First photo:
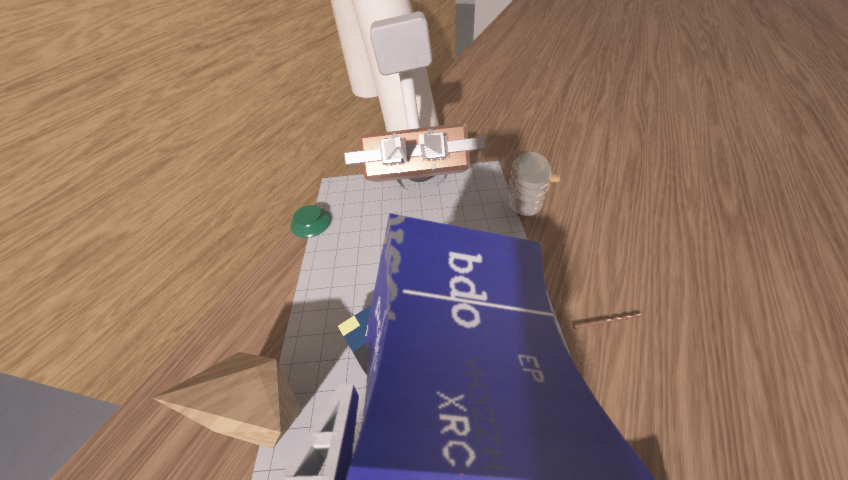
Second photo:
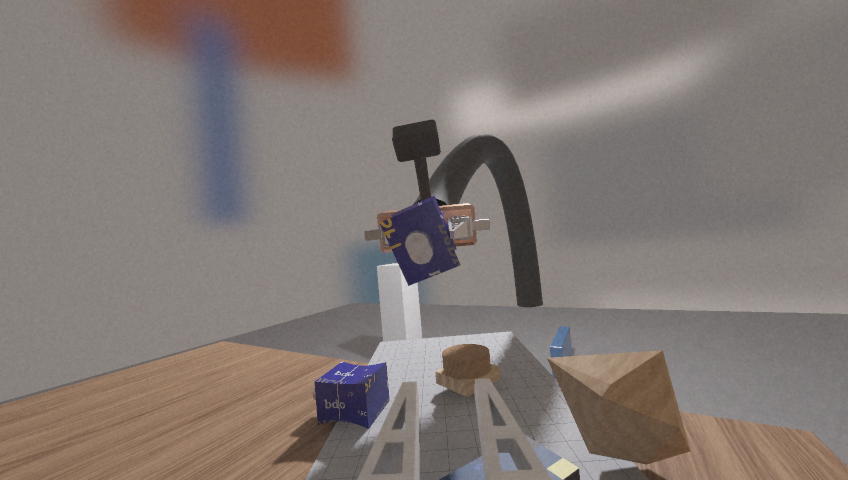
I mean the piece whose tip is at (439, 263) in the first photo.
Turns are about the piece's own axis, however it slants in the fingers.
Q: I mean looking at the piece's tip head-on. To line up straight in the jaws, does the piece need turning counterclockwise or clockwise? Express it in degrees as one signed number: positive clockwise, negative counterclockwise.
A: 17.6
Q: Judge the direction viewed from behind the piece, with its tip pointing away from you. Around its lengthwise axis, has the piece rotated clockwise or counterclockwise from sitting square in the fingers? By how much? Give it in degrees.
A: Clockwise, 17.6 degrees
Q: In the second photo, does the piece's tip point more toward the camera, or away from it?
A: Toward
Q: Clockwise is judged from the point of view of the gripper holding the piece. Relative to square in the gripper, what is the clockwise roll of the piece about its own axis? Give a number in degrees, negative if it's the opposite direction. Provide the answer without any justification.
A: 17.6
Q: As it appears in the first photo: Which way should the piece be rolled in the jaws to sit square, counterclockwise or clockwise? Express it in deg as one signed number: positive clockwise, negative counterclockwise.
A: -17.6
